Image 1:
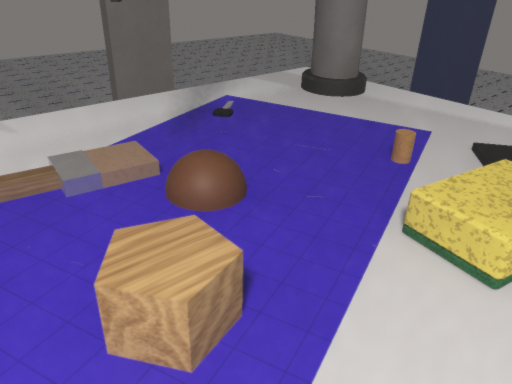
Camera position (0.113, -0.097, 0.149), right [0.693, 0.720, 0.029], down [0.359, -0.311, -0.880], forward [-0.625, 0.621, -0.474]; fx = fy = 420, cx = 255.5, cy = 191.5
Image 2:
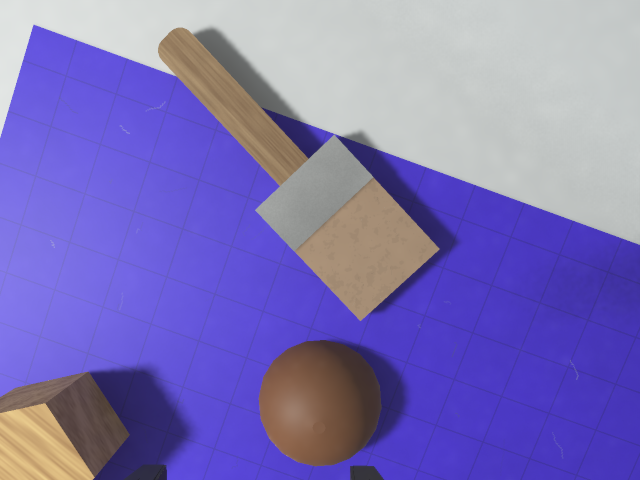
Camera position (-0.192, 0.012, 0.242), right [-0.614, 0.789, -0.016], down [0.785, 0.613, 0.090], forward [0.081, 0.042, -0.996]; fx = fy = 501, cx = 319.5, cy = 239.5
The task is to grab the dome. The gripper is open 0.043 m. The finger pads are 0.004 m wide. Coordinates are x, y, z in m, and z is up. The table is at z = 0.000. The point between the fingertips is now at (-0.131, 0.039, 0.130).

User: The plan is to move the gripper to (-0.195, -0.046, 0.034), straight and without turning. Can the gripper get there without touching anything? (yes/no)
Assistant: yes

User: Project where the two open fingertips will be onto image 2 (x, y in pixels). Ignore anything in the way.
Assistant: (168, 102) and (273, 102)

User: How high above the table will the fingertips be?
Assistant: 0.034 m

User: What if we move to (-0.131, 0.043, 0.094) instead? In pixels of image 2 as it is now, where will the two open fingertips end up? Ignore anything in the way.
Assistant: (213, 415) and (354, 415)
